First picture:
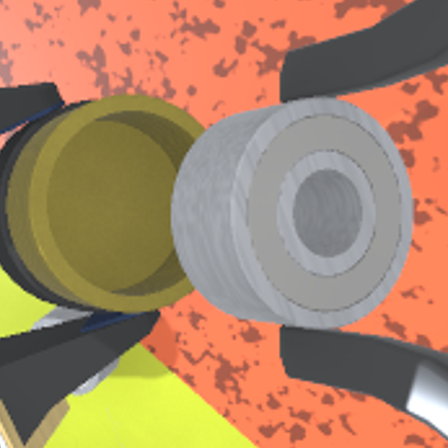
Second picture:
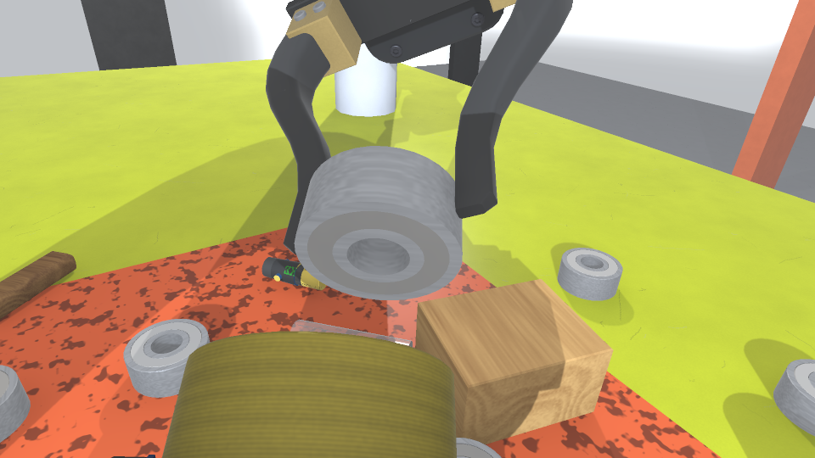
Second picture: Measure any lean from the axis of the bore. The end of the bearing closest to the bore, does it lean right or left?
It leans left.
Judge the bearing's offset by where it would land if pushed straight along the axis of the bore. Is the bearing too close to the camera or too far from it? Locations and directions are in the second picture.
Too far
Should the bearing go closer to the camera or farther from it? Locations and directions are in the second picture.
Closer
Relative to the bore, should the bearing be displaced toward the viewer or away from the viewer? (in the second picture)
Toward the viewer
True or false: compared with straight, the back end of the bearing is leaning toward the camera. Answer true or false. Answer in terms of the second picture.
false
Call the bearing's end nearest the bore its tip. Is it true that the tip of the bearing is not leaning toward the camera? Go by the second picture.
No
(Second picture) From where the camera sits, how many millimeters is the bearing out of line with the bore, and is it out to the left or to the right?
7.8 mm, to the right
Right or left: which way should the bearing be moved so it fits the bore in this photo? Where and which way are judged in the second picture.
left
